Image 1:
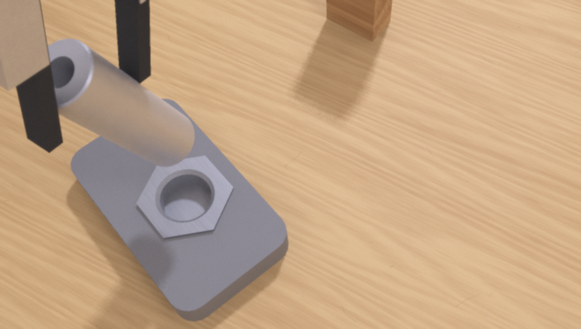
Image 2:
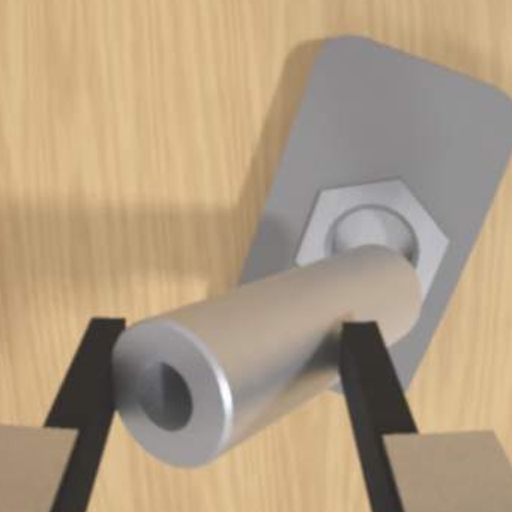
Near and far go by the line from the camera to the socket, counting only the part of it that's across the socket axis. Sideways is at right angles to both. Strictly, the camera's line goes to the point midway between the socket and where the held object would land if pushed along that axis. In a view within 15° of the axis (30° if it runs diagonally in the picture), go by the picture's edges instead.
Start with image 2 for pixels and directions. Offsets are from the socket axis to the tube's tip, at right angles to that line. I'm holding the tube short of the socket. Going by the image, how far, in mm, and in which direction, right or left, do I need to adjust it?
4.3 mm, left

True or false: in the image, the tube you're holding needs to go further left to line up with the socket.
True

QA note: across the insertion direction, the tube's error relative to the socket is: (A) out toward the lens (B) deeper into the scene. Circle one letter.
A

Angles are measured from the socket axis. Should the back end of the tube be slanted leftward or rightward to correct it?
It should be slanted rightward.

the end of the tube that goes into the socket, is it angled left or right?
right

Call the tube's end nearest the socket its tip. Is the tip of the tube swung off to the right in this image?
Yes.
